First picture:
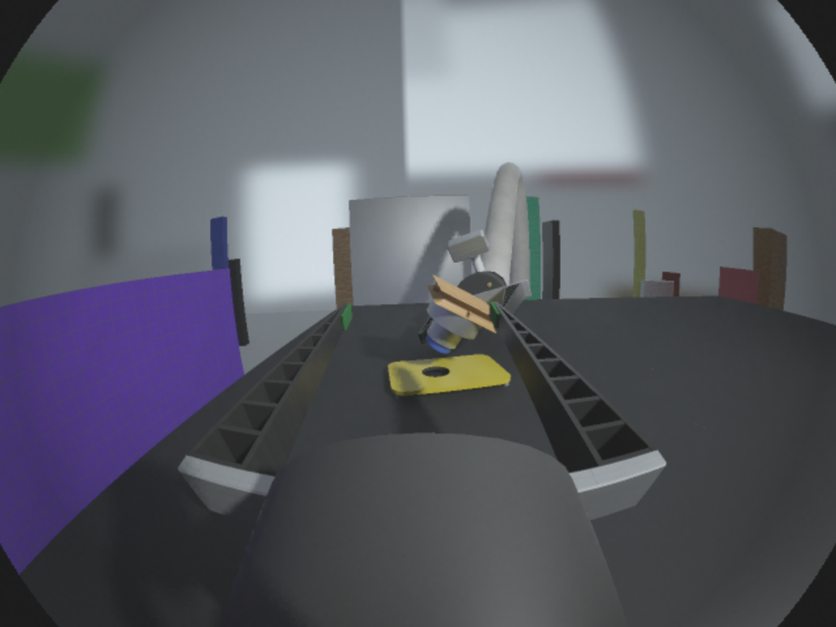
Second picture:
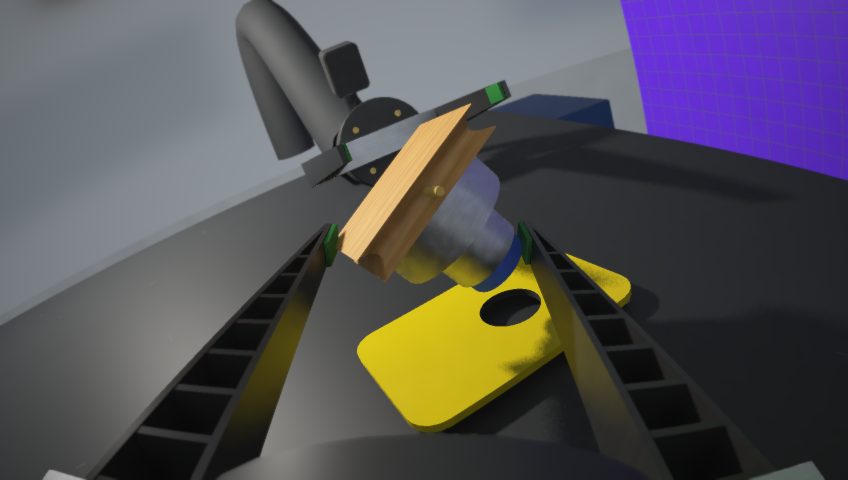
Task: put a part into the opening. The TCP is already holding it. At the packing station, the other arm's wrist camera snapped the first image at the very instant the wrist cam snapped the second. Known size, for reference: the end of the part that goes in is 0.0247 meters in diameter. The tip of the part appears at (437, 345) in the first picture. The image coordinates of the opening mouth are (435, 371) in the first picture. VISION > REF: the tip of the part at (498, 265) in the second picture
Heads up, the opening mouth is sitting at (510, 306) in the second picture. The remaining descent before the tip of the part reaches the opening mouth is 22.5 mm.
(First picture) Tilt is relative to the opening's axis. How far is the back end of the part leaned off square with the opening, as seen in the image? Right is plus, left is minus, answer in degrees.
31°
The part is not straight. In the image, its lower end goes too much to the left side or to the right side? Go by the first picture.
left
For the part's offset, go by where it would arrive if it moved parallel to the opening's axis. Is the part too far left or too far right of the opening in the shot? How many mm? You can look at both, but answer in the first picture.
Right, 1.6 mm
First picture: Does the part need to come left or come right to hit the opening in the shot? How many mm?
Left, 1.6 mm
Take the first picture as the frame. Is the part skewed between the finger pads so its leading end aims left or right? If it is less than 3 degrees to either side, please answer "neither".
Left
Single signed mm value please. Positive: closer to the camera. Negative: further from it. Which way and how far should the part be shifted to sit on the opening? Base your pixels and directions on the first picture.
5.0
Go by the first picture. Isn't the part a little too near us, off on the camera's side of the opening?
No
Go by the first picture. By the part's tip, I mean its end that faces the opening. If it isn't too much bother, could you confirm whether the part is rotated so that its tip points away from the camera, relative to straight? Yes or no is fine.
Yes
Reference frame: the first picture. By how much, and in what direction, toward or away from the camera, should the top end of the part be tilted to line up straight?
7° away from the camera
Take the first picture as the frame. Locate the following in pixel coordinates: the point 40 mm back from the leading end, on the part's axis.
(460, 306)
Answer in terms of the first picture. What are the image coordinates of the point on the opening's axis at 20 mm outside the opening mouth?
(435, 349)
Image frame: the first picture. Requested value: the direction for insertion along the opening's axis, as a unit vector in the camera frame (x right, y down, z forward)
[0.04, 0.98, 0.19]
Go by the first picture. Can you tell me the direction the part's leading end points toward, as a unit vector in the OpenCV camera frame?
[-0.47, 0.83, 0.29]
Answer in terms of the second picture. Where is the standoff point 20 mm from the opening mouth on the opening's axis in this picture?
(498, 264)
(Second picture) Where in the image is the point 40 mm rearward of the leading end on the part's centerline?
(414, 197)
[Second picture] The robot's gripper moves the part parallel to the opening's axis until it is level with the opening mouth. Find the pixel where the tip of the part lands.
(511, 314)
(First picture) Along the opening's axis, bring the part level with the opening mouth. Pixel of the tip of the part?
(437, 369)
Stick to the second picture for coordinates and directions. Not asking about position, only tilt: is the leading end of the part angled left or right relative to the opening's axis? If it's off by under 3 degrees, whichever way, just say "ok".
Right
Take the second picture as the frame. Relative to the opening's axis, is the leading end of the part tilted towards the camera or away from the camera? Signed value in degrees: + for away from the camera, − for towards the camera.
4
